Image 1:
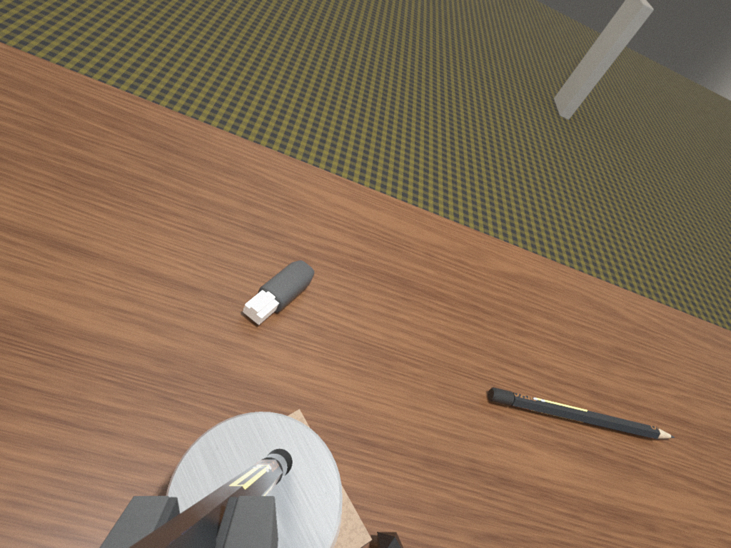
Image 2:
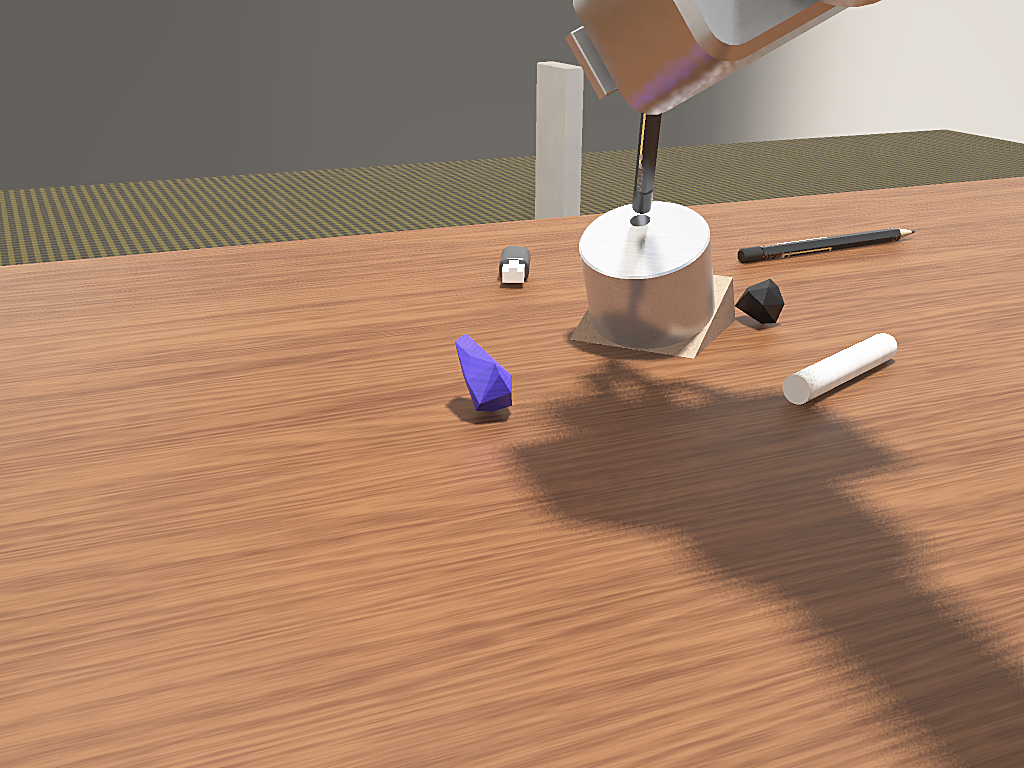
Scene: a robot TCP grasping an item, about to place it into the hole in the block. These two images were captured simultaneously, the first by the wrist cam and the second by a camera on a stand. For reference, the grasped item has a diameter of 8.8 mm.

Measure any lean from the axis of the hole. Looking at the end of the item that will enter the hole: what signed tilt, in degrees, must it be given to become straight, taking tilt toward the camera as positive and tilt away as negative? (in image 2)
13°

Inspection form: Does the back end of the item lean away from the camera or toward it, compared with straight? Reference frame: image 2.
The back end leans 13° toward the camera.

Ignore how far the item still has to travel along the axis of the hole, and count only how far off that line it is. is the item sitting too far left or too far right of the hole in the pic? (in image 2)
too far right

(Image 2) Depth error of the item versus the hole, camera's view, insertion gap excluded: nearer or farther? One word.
nearer

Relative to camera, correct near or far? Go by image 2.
Far

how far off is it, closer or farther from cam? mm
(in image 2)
closer, 3 mm

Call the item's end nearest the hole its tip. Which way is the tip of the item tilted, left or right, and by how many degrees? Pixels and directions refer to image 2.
Left, 9 degrees

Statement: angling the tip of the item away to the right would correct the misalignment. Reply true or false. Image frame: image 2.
true
